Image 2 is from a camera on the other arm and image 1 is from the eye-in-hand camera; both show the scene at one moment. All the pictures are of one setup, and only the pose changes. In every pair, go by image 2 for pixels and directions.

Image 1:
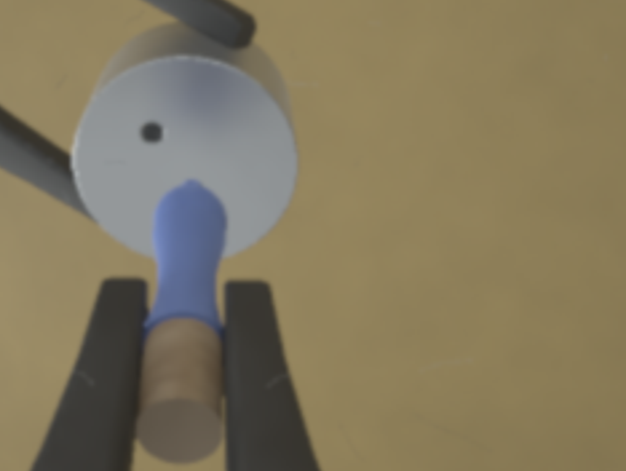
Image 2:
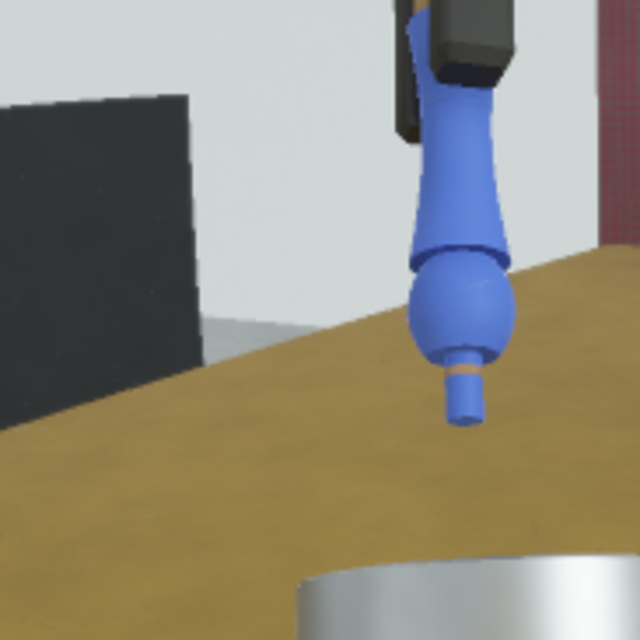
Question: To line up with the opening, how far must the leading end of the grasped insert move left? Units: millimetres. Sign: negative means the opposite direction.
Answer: 0.9
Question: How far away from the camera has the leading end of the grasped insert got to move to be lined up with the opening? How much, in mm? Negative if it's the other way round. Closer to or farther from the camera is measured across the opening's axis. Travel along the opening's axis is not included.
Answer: -8.2
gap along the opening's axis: 16.1 mm

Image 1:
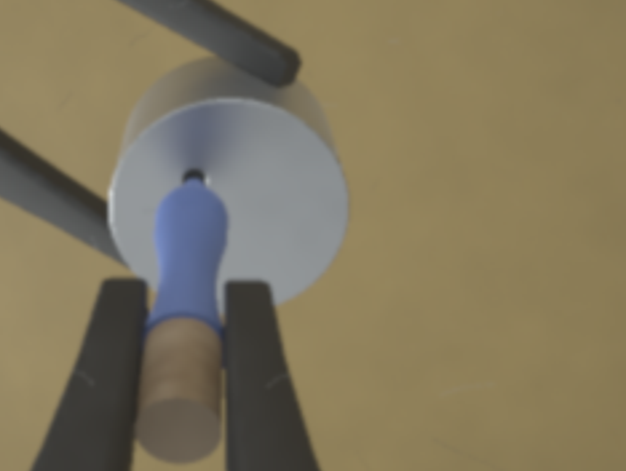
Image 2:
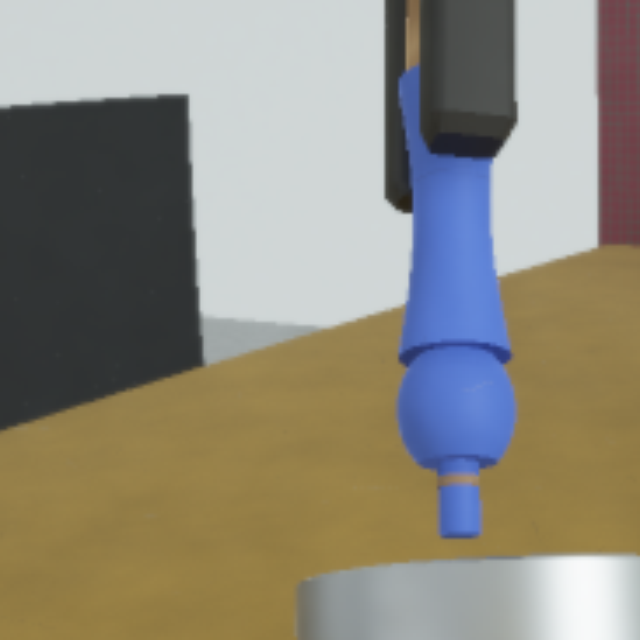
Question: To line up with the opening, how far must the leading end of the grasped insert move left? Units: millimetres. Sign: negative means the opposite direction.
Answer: 0.0
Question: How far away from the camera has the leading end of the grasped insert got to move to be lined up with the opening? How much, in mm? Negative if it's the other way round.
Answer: 0.0
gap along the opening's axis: 3.6 mm

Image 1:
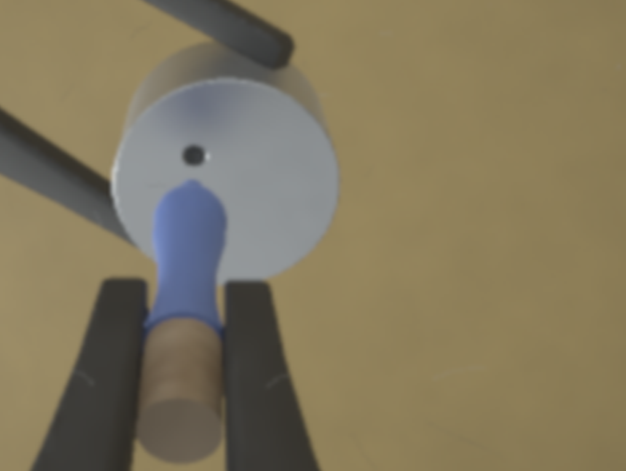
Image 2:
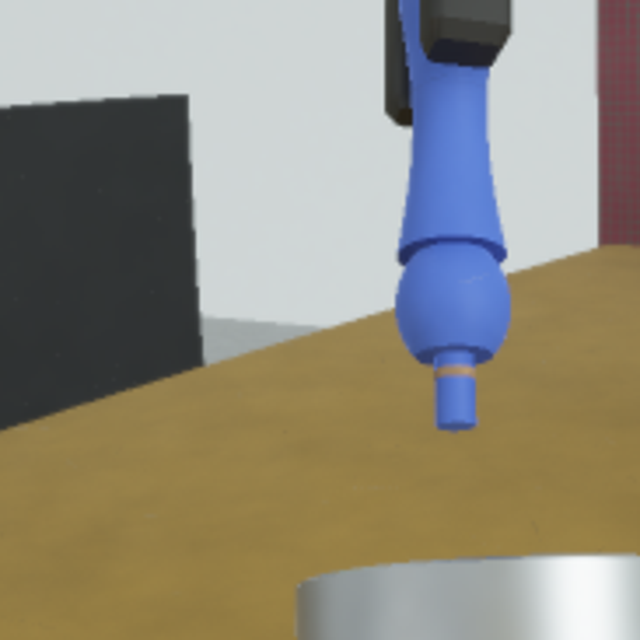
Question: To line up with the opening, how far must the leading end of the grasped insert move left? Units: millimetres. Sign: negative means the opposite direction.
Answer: 0.0
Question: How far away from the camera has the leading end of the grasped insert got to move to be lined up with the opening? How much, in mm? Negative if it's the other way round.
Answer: 0.0
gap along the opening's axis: 13.7 mm

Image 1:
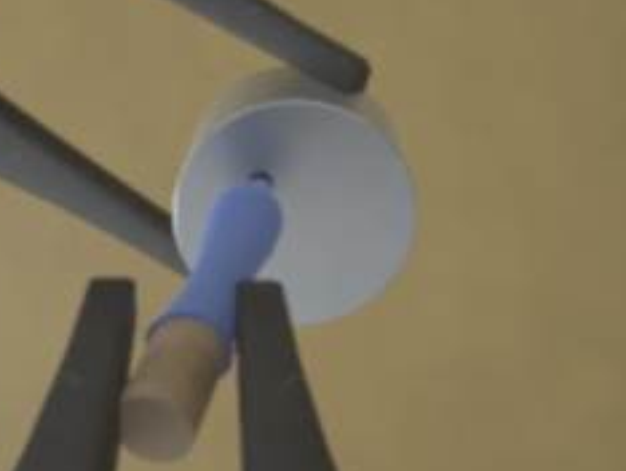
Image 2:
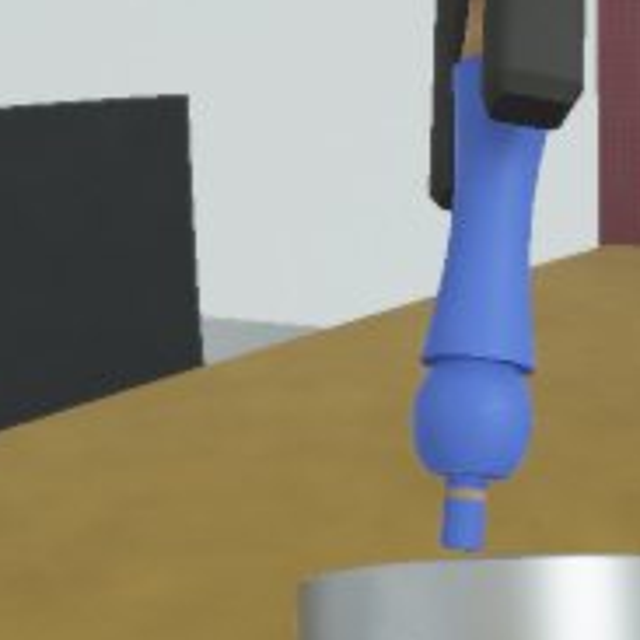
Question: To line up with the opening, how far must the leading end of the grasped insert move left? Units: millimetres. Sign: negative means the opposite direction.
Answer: 0.0
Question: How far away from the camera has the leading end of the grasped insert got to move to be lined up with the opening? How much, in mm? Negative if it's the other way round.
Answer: 0.0
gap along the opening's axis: 2.4 mm

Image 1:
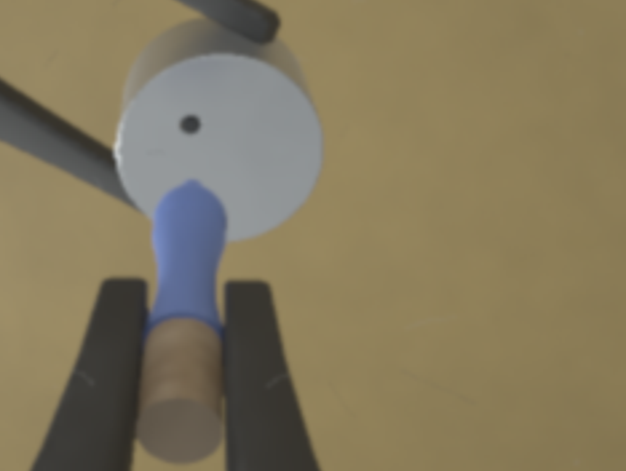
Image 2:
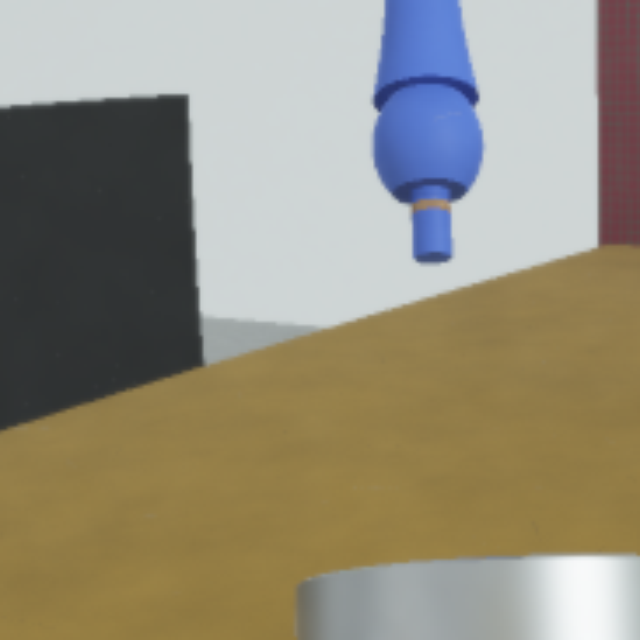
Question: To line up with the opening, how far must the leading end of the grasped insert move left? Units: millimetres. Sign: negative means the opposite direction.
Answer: -1.8
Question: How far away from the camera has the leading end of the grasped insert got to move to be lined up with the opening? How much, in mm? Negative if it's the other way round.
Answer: 0.6
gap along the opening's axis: 29.8 mm

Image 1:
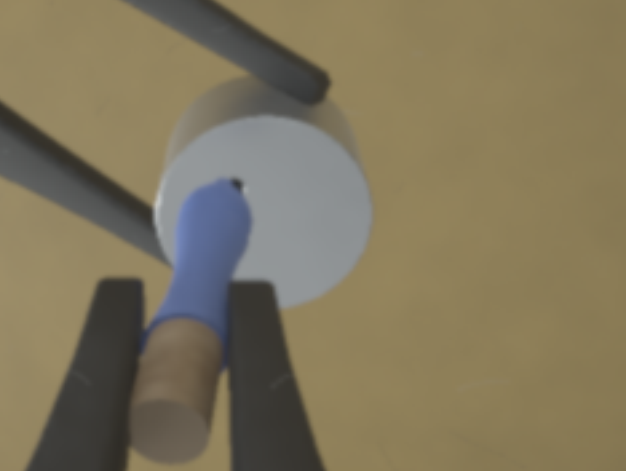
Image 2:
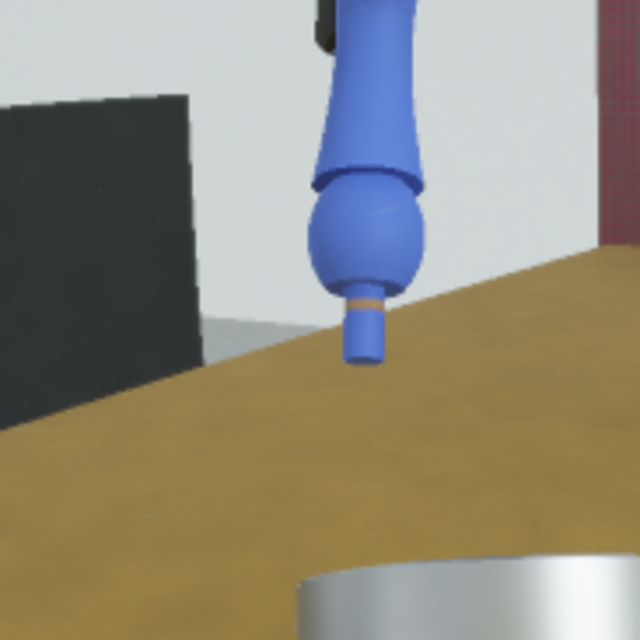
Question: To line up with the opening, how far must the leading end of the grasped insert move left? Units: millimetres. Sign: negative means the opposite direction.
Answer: -8.3
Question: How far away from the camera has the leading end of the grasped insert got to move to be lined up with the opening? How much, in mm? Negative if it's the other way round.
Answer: 3.6
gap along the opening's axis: 18.9 mm
